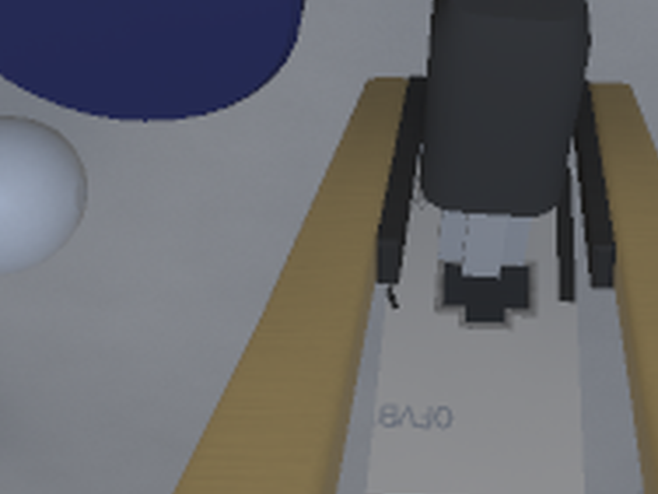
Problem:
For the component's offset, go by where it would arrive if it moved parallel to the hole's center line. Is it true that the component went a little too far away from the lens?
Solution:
Yes
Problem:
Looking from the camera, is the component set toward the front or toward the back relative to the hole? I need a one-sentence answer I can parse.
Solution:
It is set toward the back.
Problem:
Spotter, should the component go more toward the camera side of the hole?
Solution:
Yes
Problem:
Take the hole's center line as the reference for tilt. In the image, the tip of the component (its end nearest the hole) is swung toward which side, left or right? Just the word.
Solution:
left
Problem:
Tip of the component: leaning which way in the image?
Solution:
Left
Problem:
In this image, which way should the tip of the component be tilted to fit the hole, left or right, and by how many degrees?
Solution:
Right, 3 degrees
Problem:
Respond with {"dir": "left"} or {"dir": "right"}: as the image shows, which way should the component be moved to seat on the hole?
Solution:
{"dir": "right"}
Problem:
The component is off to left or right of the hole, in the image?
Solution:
Left
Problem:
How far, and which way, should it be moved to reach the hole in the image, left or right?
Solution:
1.1 mm right
